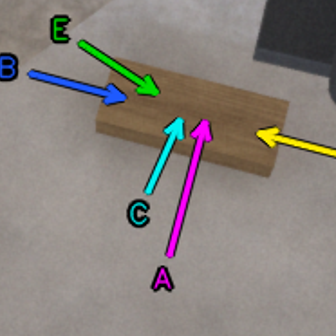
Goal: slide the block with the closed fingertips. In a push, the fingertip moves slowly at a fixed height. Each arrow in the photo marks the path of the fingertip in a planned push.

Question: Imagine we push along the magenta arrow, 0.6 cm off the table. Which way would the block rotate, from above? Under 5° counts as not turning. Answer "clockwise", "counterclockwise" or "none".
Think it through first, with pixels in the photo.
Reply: The push goes from [169, 254] to [204, 123].
In the photo, it goes mostly up.
The center of mass is at [191, 117].
The push's line passes right of the center of mass.
Pushing up, right of the center of mass, turns it counterclockwise.
Answer: counterclockwise
